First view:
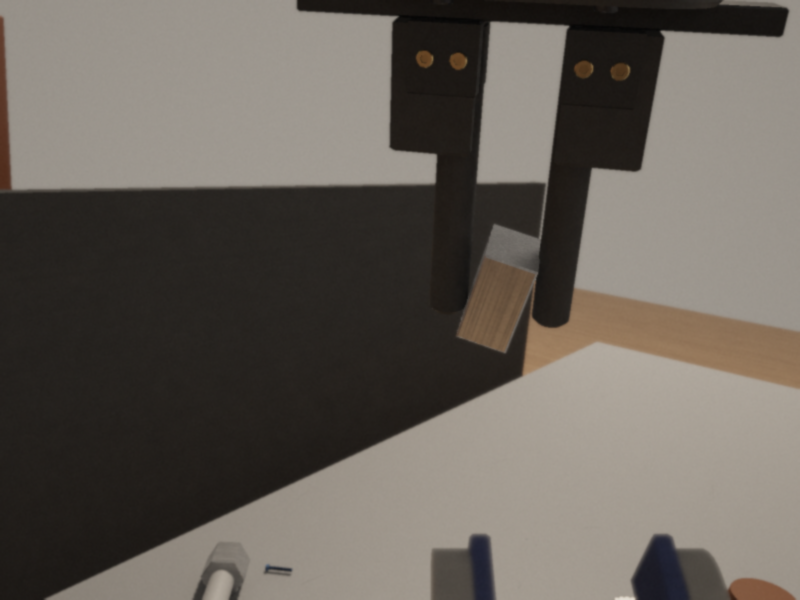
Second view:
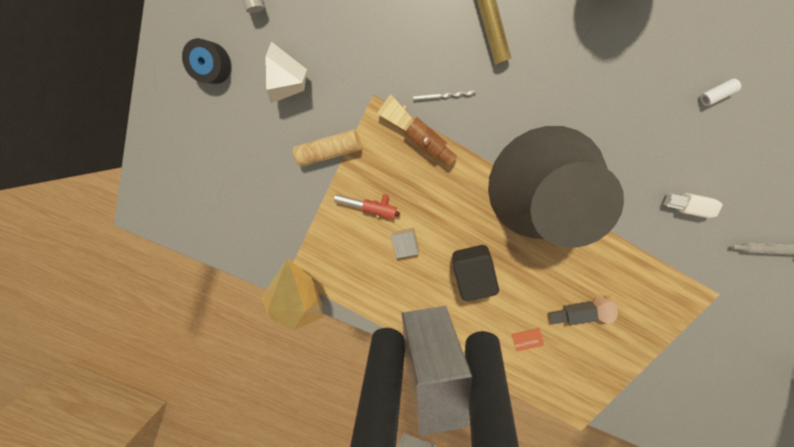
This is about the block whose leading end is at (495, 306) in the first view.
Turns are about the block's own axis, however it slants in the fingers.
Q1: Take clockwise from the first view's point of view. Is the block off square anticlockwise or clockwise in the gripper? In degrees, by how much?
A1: Clockwise, 14°
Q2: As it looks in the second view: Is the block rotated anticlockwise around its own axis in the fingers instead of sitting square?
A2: Yes
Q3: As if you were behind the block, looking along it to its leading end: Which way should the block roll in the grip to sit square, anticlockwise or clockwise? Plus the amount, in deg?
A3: Clockwise, 14°
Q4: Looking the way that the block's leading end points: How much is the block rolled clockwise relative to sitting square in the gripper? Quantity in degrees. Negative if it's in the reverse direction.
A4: -14
